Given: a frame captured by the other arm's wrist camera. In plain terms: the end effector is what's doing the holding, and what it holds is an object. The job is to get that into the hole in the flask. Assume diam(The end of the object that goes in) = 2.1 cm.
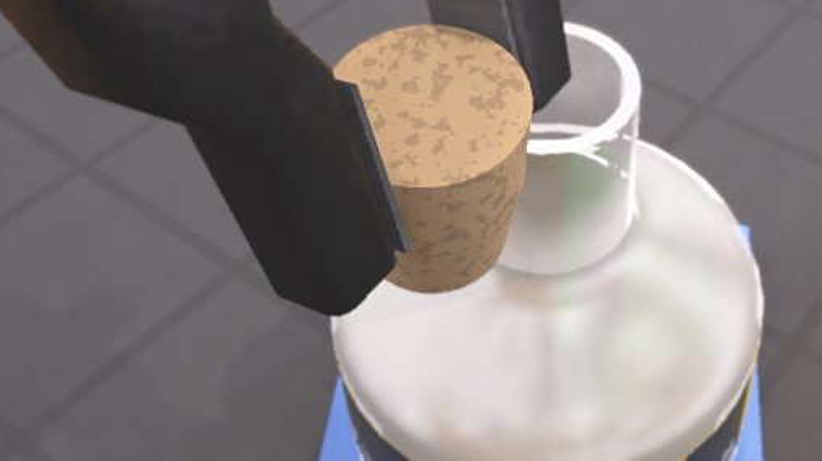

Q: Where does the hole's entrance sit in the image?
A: (545, 83)
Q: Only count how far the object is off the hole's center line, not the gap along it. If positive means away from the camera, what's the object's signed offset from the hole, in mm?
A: -25.3 mm
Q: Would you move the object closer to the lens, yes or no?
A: No
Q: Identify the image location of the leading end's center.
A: (434, 230)
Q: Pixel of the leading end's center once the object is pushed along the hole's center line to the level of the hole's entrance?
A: (435, 236)
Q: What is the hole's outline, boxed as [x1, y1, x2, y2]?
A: [465, 30, 624, 142]
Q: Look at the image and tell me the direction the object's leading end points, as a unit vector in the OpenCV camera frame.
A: [-0.05, 0.69, 0.72]
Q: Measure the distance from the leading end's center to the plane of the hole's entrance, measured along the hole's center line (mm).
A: 1.0
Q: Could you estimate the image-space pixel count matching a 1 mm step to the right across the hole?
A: 7.3
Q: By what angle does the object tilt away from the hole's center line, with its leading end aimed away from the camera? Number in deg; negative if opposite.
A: 5
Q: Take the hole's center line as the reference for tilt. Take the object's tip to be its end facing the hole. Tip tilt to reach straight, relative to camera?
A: 5° toward the camera.
